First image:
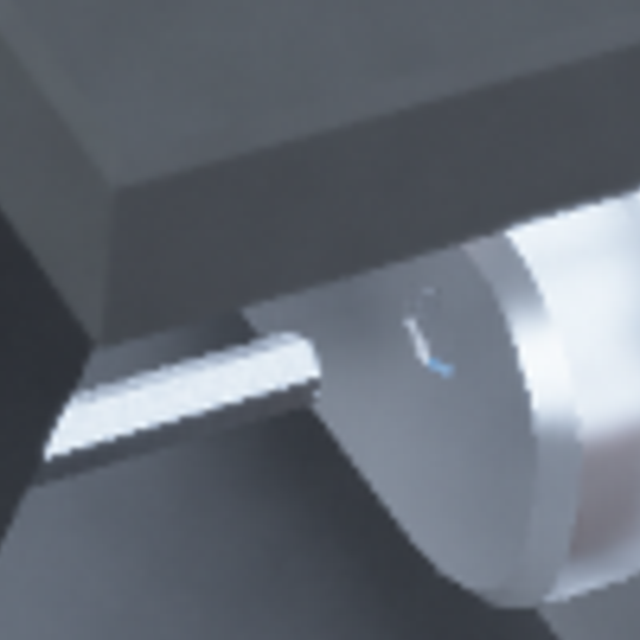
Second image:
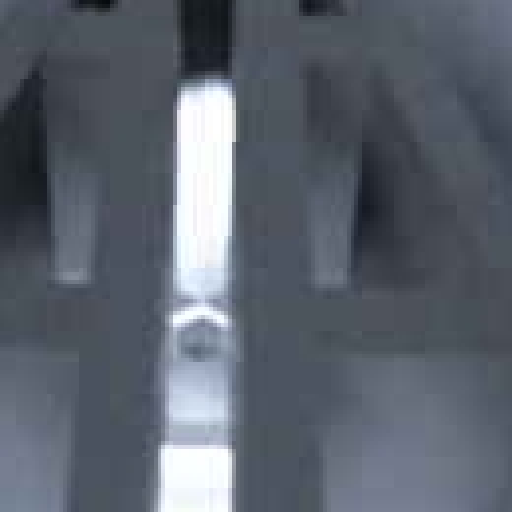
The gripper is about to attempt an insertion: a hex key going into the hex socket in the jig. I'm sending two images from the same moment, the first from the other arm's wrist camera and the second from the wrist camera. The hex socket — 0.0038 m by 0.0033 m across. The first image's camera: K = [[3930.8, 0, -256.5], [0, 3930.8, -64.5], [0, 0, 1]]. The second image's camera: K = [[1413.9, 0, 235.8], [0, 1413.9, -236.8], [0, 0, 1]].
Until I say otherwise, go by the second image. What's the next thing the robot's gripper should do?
It's lined up and straight, so slide it straight in.
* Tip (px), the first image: (306, 366)
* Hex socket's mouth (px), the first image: (430, 328)
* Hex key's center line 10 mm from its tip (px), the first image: (99, 427)
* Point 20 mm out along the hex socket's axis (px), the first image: (19, 451)
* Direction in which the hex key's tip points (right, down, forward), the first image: [0.92, -0.23, 0.31]
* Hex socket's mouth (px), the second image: (200, 334)
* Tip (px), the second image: (201, 280)
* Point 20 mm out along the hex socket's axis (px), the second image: (205, 143)
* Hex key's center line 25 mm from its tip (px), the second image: (208, 11)
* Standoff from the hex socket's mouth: 6.2 mm
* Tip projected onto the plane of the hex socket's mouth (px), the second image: (200, 334)
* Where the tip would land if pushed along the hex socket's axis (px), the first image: (430, 329)

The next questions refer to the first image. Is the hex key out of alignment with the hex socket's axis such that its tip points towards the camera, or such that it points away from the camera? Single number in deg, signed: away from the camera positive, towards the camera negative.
0
